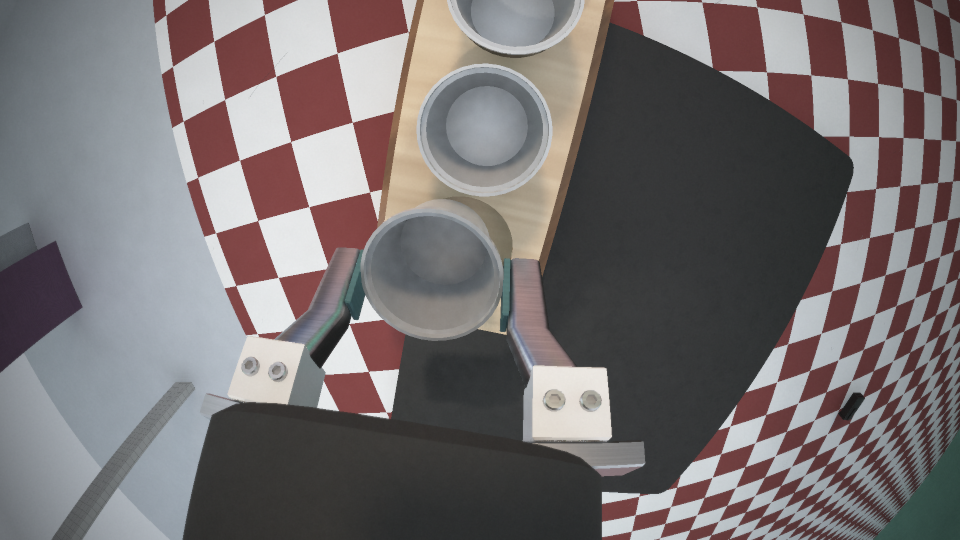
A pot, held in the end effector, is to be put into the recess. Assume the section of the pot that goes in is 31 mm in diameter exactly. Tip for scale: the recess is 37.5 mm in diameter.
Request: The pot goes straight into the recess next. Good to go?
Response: Not yet. Shift the pot 5.9 mm right and 3.0 mm away from the camera. Then guide it straight in.
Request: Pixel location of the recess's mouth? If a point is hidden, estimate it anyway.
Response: [460, 247]
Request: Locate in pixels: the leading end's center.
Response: [443, 244]
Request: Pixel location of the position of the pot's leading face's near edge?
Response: [457, 201]
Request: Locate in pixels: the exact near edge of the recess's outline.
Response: [476, 199]
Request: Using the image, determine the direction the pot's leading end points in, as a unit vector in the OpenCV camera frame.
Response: [0.05, -0.41, 0.91]
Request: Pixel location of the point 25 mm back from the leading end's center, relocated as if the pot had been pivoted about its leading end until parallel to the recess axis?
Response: [431, 276]
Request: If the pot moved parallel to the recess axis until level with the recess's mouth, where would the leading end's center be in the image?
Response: [447, 234]
